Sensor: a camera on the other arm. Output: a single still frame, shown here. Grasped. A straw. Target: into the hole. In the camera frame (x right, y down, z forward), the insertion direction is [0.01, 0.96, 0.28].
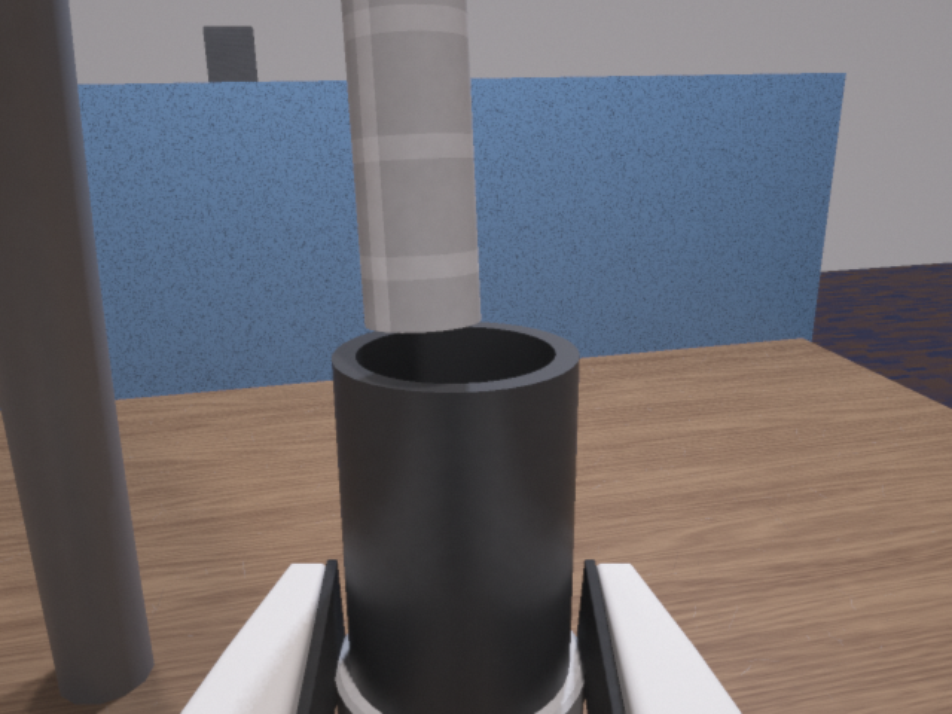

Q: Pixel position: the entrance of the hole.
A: x=455, y=351

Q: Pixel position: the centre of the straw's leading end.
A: x=423, y=322

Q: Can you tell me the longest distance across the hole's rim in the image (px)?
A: 201 px

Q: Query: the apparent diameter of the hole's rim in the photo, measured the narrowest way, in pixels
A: 57 px

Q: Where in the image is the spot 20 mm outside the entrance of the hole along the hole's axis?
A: x=452, y=114

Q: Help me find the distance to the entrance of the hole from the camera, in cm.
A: 7.0 cm

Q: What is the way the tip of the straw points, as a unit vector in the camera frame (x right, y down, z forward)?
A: [0.05, 0.98, 0.20]

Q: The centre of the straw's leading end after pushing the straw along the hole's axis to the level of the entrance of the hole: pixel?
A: x=424, y=372

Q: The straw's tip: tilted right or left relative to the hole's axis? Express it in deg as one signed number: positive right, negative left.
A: 2

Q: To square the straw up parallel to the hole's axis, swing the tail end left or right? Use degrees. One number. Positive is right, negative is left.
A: 2

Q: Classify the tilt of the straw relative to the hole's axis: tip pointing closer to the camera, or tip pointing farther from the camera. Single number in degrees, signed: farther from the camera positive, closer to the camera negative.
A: -5

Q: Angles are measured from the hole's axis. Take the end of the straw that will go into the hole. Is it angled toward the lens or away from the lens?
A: Toward the lens

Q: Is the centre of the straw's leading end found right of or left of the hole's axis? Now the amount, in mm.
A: Left, 2.7 mm

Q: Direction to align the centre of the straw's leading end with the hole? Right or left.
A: Right

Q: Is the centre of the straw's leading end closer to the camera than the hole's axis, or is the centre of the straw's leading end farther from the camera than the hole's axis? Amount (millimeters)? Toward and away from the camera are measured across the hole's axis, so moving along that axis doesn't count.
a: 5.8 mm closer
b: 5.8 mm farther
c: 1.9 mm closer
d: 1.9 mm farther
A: a

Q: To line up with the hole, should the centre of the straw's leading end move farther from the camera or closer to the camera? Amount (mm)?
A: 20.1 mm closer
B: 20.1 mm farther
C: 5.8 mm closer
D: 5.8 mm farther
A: D
